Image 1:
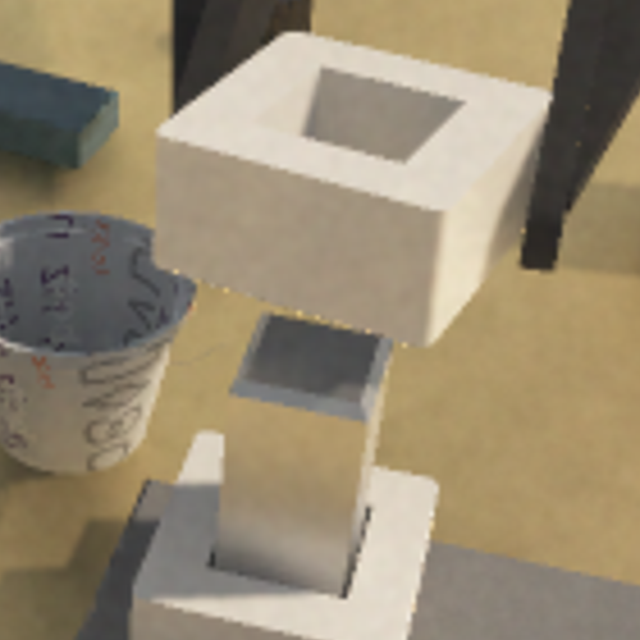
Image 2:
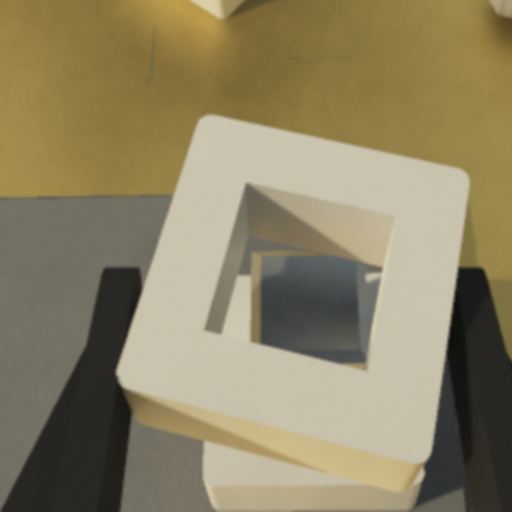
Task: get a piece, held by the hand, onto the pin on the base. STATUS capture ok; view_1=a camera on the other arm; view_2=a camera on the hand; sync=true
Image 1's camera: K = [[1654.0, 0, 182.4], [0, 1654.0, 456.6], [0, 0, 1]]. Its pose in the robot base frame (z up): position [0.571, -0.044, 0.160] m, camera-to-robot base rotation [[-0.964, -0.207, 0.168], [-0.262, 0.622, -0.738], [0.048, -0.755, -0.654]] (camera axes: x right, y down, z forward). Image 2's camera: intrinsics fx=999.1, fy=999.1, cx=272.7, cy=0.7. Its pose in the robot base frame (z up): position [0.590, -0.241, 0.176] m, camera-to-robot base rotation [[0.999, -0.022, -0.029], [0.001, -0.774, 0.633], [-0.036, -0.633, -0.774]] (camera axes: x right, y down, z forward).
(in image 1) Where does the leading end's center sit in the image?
(346, 243)
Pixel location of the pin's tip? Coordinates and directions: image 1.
(314, 357)
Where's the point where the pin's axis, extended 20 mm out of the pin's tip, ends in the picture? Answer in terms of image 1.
(333, 200)
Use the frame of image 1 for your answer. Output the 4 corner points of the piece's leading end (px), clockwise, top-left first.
(148, 267), (280, 152), (533, 220), (427, 352)
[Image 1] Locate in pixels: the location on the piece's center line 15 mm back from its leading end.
(359, 114)
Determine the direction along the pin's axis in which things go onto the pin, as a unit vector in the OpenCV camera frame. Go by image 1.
[-0.05, 0.76, 0.65]
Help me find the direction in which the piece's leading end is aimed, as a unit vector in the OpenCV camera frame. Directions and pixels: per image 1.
[-0.03, 0.80, 0.60]
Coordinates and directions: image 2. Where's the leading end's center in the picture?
(299, 318)
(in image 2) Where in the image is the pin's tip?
(309, 301)
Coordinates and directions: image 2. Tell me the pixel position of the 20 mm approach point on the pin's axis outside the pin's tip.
(307, 231)
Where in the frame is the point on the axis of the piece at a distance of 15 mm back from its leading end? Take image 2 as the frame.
(303, 272)
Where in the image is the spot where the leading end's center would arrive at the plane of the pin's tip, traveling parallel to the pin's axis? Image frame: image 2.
(301, 351)
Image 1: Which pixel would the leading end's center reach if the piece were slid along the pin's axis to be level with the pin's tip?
(335, 325)
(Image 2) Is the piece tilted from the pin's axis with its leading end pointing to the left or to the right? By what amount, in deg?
left, 2 deg
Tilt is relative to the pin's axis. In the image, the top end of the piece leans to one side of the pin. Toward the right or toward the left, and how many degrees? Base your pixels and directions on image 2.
Toward the right, 2°
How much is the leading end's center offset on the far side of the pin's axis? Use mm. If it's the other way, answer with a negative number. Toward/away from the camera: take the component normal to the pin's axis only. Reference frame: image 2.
-7
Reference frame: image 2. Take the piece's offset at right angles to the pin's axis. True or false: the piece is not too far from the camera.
True
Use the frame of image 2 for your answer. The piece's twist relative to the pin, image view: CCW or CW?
CW
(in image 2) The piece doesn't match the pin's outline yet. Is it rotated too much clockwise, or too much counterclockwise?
It's rotated too much clockwise.
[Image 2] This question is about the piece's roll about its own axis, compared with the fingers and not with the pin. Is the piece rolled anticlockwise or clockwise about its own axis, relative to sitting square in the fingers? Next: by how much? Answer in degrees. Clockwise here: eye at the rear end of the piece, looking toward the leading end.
clockwise, 14 deg
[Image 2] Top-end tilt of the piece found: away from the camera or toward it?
The top end is tilted 4° toward the camera.
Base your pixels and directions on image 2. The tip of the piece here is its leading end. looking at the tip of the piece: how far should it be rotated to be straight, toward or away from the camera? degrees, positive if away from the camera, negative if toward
-4°
